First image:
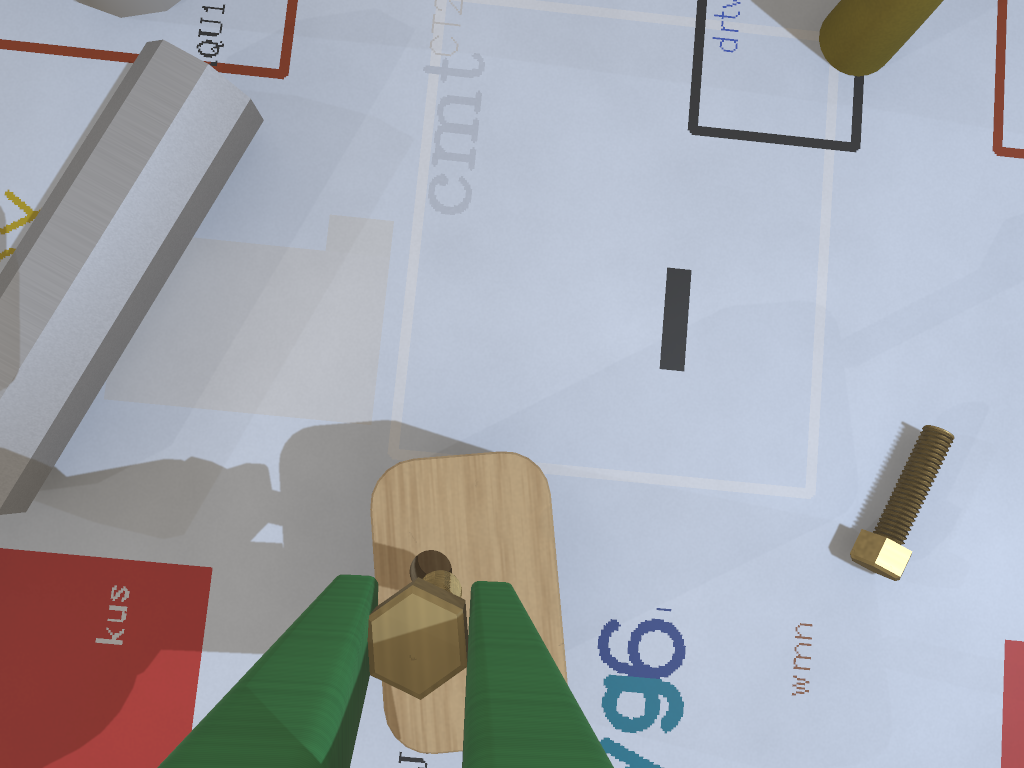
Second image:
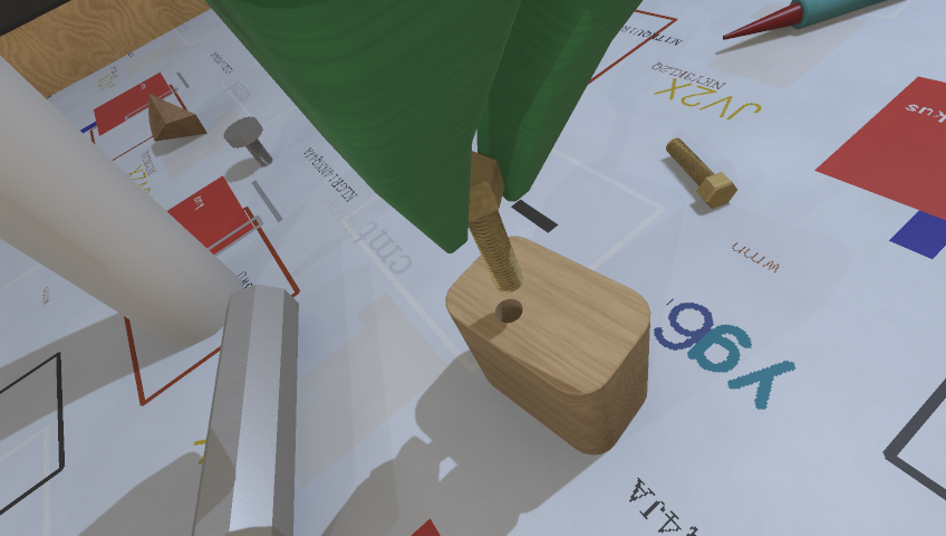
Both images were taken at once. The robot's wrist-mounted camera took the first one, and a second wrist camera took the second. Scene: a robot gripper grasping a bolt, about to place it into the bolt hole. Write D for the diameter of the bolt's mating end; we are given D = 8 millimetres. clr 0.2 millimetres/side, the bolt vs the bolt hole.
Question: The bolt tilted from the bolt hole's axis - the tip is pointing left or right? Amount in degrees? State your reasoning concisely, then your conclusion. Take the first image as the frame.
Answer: Tip at (440, 591)
30 mm back along its center line: (423, 626)
If it were straight, that would be at (431, 626)
The difference has a component of 7.7 px left
At about 7.15 px/mm, that's 7.7 / 7.15 = 1.1 mm
Its tail end leans asin(1.1 / 30) = 2° that way, so its tip points right
Answer: 2 deg right

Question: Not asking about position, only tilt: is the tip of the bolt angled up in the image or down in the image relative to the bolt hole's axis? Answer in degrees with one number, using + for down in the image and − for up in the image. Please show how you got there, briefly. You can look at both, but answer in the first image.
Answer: Tip at (440, 591)
30 mm back along its center line: (423, 626)
If it were straight, that would be at (431, 626)
The difference has a component of 0.0 px down in the image
At about 7.31 px/mm, that's 0.0 / 7.31 = 0.0 mm
Its tail end leans asin(0.0 / 30) = 0° that way
Answer: 0

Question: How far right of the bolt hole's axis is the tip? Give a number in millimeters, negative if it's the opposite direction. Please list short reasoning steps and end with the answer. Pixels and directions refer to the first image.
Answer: Tip at (440, 591), bolt hole at (430, 571)
Gap along the axis ≈ 13.5 mm
Pushed straight in, it lands at (443, 580)
Its miss has a component of 12.6 px right
Scale that way ≈ 5.12 px/mm
Offset = 12.6 / 5.12 = 2.5 mm
Answer: 2.5

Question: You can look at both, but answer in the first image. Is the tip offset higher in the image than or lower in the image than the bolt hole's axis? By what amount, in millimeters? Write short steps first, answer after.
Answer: Tip at (440, 591), bolt hole at (430, 571)
Gap along the axis ≈ 13.5 mm
Pushed straight in, it lands at (443, 580)
Its miss has a component of 9.1 px down in the image
Scale that way ≈ 5.2 px/mm
Offset = 9.1 / 5.2 = 1.7 mm
Answer: 1.7 mm lower
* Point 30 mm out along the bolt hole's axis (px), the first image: (420, 597)
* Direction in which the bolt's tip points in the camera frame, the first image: [0.00, 0.09, 1.00]
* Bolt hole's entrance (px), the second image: (508, 310)
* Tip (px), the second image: (509, 281)
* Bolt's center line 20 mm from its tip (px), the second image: (489, 234)
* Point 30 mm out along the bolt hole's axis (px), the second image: (483, 245)
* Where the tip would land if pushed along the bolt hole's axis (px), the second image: (518, 308)
